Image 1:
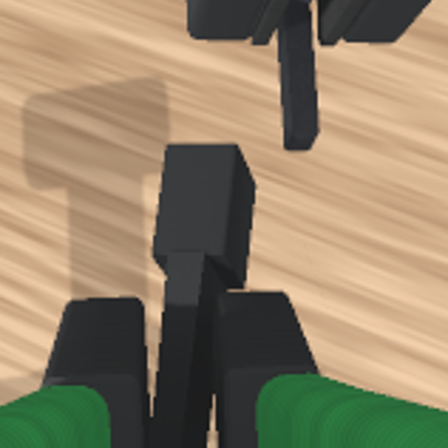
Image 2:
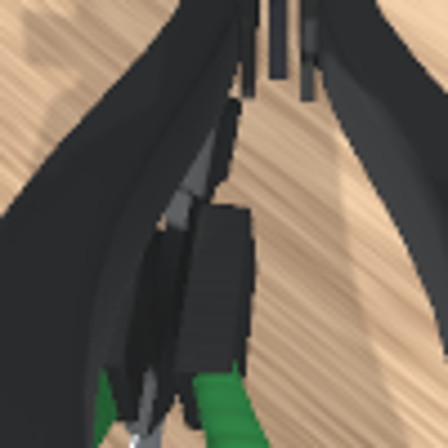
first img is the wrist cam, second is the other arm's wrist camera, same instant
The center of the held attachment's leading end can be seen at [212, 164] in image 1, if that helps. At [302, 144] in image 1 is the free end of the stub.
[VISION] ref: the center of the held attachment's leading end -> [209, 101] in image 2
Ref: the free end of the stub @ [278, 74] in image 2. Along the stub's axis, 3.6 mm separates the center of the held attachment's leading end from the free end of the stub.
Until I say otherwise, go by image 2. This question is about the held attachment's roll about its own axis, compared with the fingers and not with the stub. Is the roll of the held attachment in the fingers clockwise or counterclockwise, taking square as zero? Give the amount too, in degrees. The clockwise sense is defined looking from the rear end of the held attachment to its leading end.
Counterclockwise, 14°
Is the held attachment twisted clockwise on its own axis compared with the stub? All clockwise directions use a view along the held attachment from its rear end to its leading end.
No
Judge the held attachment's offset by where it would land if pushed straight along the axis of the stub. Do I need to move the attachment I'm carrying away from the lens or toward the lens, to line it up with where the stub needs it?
I need to move it away from the lens.
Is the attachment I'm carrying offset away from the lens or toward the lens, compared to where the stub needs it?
It's offset toward the lens.
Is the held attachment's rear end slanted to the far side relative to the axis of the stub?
No
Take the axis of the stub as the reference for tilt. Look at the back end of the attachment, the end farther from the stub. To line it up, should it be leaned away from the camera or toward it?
Away
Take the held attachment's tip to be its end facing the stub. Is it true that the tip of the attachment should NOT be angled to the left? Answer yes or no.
no
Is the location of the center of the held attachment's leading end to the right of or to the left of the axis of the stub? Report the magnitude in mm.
Left, 12 mm
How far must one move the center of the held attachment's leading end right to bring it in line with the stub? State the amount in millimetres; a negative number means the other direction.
+12
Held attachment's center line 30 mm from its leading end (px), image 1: [182, 411]
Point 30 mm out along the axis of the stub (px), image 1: [318, 386]
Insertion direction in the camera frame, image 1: [-0.06, -0.99, 0.16]
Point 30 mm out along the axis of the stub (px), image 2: [276, 236]
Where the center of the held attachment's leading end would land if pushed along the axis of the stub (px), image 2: [209, 81]
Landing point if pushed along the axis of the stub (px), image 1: [211, 134]
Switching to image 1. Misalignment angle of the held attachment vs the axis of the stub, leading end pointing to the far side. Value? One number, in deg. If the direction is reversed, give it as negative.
+7
